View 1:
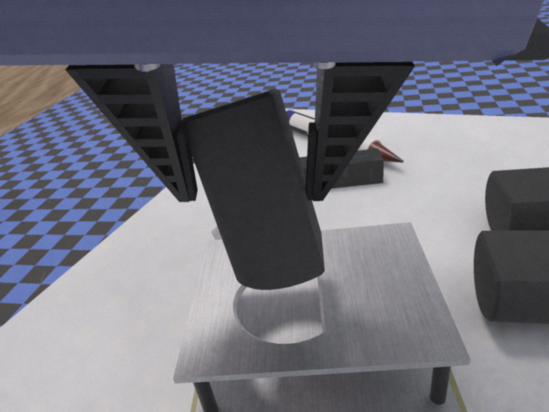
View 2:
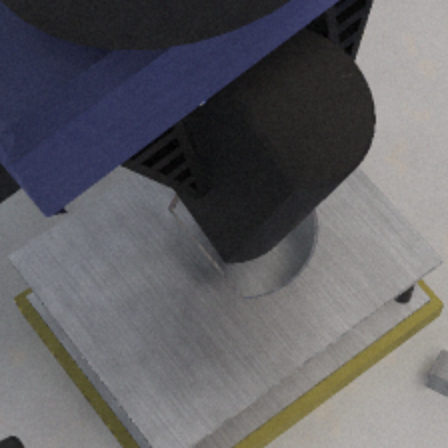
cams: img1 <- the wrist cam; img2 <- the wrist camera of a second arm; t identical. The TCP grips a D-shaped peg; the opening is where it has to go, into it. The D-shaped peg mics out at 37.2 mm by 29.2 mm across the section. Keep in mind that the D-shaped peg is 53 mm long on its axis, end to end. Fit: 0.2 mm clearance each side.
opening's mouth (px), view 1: (288, 298)
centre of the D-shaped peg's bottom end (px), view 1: (292, 261)
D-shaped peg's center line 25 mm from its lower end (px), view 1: (268, 188)
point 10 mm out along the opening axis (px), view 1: (285, 277)
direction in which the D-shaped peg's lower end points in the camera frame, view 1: [0.29, 0.92, 0.26]
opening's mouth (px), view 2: (241, 228)
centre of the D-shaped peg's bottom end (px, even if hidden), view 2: (221, 191)
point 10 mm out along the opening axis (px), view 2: (240, 210)
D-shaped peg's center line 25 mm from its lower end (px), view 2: (252, 153)
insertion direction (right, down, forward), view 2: [-0.02, 0.40, 0.92]
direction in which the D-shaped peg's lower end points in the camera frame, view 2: [-0.32, 0.28, 0.90]
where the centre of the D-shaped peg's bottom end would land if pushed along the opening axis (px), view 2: (224, 226)
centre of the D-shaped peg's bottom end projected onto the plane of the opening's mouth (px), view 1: (297, 303)

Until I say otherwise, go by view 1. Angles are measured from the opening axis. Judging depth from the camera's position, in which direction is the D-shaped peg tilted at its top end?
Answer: Away from the camera's position

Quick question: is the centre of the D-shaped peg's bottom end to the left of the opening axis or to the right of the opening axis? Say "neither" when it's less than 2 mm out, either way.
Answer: right

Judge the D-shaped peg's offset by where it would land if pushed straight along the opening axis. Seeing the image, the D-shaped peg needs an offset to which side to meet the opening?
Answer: The left

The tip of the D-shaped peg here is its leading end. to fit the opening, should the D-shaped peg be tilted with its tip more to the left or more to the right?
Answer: left

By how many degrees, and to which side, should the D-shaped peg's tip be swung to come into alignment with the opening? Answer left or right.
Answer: 9 degrees, left

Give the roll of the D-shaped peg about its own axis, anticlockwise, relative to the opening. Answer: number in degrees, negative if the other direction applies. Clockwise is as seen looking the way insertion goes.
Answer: 0

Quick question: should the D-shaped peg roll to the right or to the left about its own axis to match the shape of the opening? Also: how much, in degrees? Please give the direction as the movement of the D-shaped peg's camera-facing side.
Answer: 0°

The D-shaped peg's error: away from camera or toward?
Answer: Toward the camera.

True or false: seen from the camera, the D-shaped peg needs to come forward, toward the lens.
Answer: False
